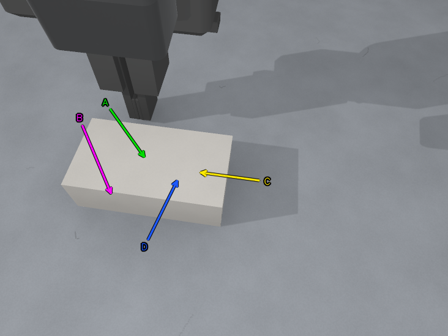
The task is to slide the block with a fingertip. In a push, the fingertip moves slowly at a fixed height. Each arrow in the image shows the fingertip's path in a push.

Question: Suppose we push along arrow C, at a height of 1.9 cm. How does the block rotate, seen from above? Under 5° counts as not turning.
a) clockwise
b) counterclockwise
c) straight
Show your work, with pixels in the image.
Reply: The push goes from (258, 180) to (201, 172).
In the image, it goes mostly left.
The center of mass is at (154, 171). Projected to the push's height, it's at (153, 166).
The push's line passes through the center of mass.
Pushing left, through the center of mass, slides it with almost no turn.
Answer: c
